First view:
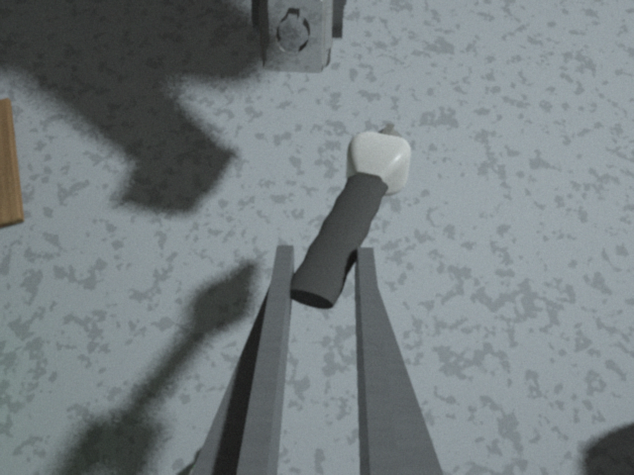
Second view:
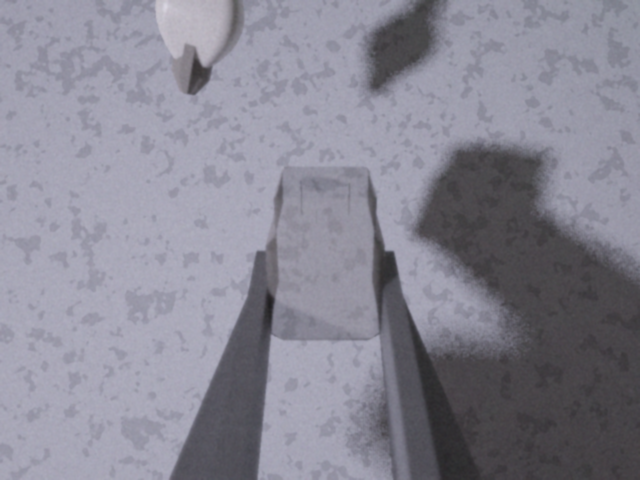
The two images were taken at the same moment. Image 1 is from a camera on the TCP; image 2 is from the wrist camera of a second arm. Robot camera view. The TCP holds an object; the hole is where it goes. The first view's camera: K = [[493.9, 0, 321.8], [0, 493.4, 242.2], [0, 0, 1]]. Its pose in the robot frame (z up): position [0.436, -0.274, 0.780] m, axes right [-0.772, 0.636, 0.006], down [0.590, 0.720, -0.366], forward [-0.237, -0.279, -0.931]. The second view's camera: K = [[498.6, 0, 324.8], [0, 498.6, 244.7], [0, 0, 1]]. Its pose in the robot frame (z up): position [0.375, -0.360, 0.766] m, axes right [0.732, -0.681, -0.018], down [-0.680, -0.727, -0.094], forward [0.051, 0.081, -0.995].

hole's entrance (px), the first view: [291, 36]
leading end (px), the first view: [392, 134]
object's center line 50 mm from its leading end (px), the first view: [321, 274]
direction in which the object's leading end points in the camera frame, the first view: [0.34, -0.63, 0.70]
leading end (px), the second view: [187, 93]
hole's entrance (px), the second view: [325, 180]
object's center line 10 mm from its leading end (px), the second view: [198, 35]
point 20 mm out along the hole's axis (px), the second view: [325, 42]
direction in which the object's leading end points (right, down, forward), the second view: [-0.28, 0.90, 0.34]
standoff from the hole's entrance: 10.8 mm
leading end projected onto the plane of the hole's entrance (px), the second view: [193, 151]
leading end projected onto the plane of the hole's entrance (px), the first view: [390, 115]
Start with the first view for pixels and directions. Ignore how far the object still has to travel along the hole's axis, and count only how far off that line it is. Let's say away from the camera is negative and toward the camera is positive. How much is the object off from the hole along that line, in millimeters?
-18.1 mm
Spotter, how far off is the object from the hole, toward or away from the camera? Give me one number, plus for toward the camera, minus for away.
-18.1 mm
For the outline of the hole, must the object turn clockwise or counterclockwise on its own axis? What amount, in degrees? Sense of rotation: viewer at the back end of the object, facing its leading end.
0 deg
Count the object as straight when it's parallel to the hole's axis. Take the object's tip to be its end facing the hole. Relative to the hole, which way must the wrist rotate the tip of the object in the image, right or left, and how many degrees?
Left, 16 degrees
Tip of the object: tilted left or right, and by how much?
Right by 16°
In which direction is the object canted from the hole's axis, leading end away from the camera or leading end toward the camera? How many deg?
toward, 4 deg
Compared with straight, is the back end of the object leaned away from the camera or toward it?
Away from the camera
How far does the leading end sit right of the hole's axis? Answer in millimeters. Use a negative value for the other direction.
25.5
